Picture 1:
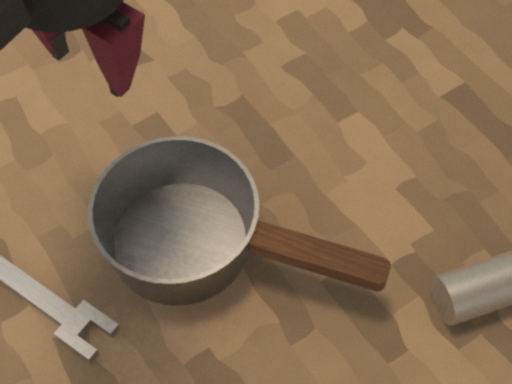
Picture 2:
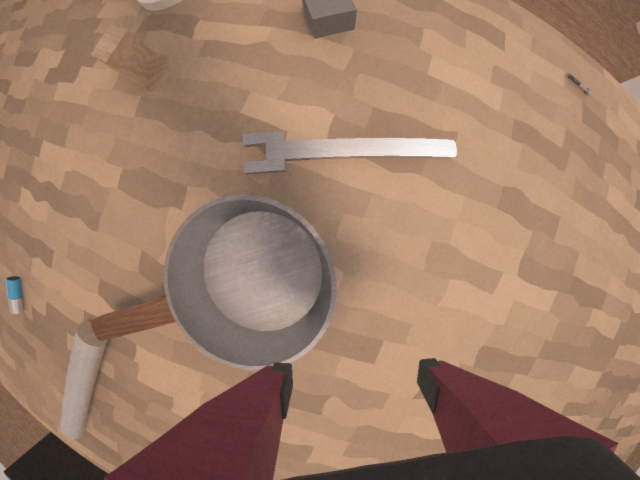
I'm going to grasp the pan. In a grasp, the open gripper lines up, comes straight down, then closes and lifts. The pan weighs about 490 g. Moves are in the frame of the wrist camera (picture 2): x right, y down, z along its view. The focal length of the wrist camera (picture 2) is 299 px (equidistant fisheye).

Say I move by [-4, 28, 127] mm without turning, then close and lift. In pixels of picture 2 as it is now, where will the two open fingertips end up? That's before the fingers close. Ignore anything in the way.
[302, 337] and [362, 337]

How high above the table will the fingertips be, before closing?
32 mm

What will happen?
A finger hits the pan on the way in.

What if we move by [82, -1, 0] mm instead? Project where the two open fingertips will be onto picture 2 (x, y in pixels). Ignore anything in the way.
[490, 358] and [567, 342]

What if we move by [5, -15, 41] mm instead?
[309, 311] and [404, 309]

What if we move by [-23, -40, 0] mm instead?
[228, 270] and [362, 270]

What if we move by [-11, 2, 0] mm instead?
[265, 379] and [390, 379]

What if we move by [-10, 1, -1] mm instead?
[267, 377] and [393, 377]

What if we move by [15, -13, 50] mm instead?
[328, 311] and [416, 309]

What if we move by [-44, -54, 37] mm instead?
[210, 234] and [306, 233]

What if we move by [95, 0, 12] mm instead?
[500, 348] and [568, 334]
